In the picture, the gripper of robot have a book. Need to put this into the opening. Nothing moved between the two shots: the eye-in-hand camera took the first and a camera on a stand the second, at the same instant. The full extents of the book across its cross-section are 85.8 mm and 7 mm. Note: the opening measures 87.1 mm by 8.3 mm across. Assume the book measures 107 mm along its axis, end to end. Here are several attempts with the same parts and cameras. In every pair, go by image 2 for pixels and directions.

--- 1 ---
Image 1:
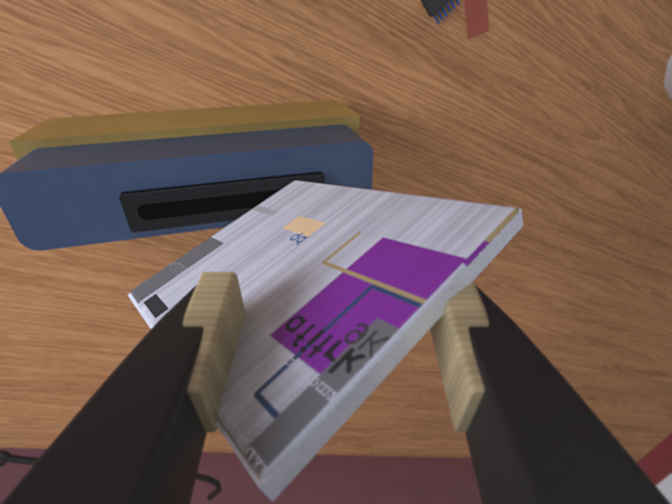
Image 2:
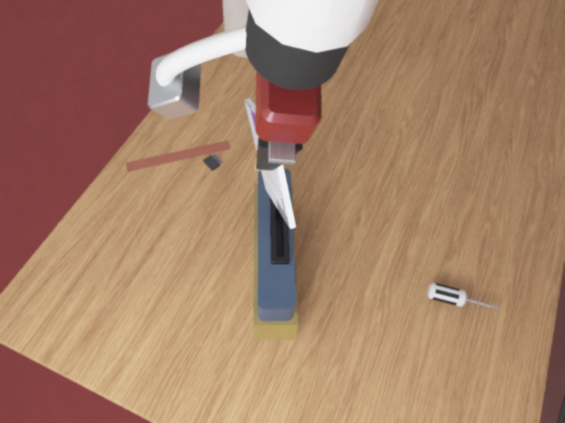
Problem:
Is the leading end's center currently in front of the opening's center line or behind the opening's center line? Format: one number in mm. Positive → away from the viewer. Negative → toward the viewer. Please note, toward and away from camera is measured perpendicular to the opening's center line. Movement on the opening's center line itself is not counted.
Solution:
-2.7

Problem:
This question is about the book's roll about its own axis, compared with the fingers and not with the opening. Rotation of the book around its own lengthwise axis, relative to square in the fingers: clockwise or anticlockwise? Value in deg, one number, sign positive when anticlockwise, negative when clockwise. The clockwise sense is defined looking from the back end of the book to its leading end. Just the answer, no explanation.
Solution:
27

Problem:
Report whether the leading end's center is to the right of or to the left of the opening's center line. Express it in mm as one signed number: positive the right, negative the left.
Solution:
-0.9
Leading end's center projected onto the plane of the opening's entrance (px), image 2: [278, 224]

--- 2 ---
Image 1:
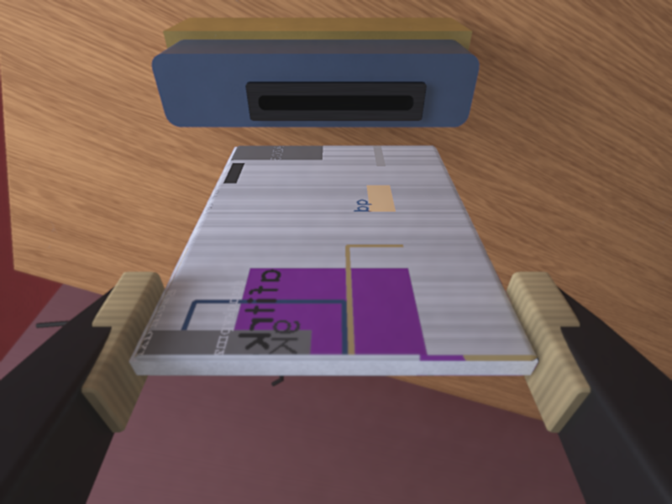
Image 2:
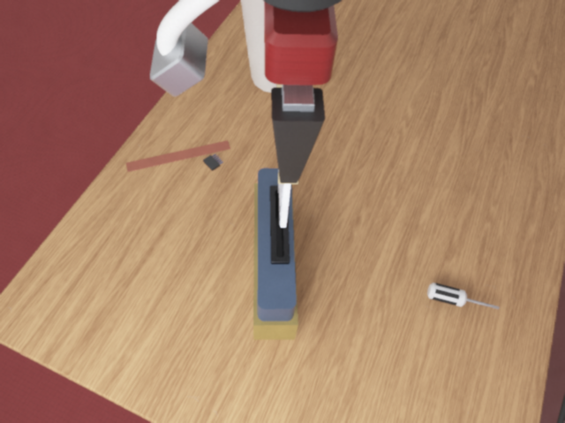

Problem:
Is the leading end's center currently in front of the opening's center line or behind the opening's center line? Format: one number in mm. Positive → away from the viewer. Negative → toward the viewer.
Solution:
0.0

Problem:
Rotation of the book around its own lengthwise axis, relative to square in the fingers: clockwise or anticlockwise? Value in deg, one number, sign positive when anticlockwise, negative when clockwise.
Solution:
0

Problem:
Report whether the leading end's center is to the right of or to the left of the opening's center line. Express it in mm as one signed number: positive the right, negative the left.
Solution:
0.0
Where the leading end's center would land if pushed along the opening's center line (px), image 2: [279, 222]

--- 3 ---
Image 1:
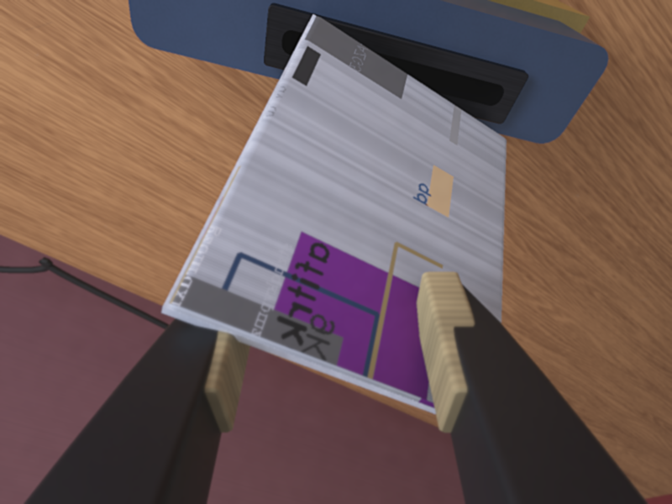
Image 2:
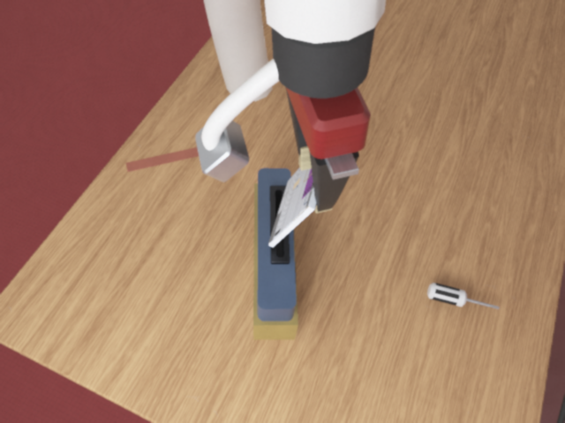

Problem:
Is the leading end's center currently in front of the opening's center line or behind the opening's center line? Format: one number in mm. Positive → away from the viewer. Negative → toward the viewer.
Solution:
7.2

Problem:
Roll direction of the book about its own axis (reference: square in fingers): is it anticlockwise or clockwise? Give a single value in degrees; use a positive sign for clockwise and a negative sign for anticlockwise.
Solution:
26

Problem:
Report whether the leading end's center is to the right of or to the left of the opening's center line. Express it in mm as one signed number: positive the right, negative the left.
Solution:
1.0
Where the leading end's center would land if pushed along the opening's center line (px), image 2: [280, 216]

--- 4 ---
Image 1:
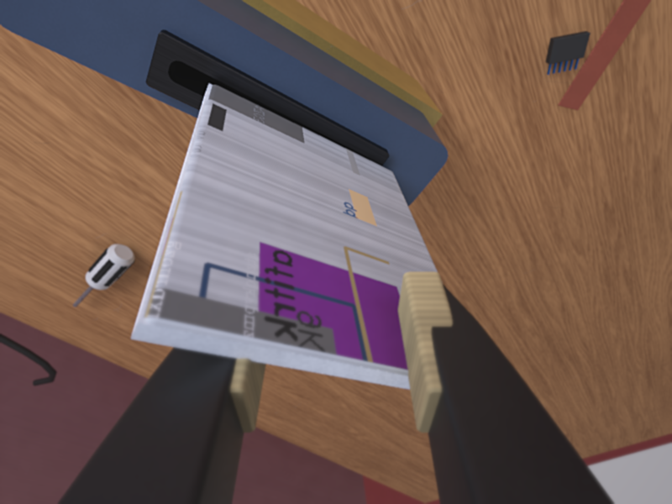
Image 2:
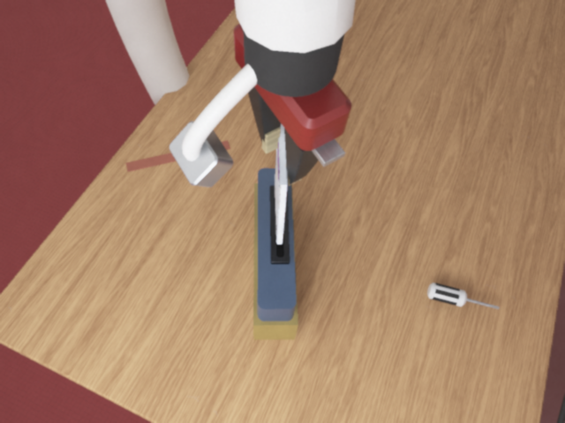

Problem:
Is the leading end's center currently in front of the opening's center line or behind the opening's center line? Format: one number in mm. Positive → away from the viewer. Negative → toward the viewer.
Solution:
13.3

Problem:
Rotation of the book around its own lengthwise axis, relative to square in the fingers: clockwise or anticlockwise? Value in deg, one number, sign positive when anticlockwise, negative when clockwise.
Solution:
-31

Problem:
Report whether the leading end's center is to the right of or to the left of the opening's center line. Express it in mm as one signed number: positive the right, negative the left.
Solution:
-2.0
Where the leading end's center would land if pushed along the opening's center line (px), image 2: [278, 211]

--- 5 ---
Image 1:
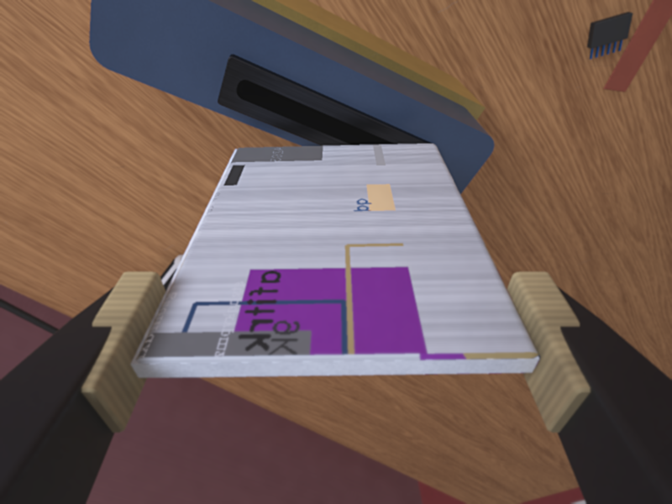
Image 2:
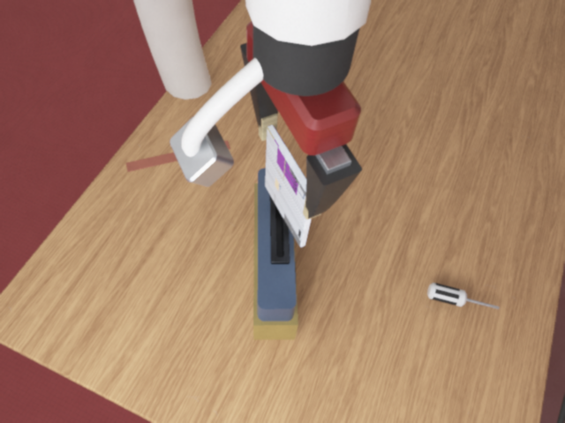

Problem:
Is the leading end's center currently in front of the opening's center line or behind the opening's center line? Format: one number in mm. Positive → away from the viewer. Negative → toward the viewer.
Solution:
3.1

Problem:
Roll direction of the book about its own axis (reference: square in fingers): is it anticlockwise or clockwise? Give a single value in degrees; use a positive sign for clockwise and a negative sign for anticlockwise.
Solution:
-1

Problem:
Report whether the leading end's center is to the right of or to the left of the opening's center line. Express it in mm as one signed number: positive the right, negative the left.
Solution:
4.6
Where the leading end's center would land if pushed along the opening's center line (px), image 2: [283, 220]
